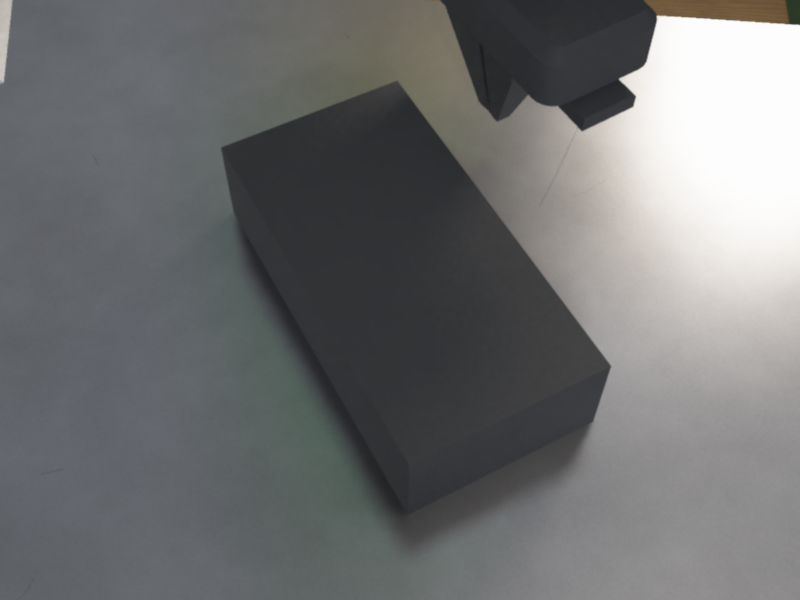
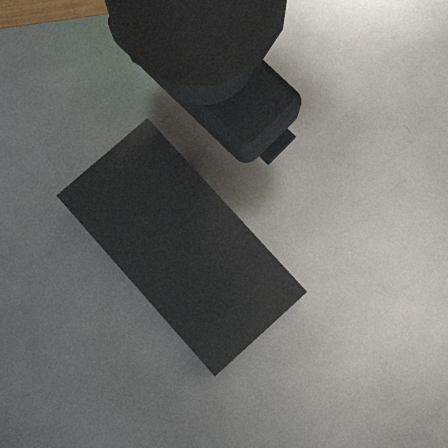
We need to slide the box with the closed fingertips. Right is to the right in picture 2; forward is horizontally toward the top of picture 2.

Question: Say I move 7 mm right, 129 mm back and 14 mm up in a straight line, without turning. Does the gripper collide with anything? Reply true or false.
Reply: true
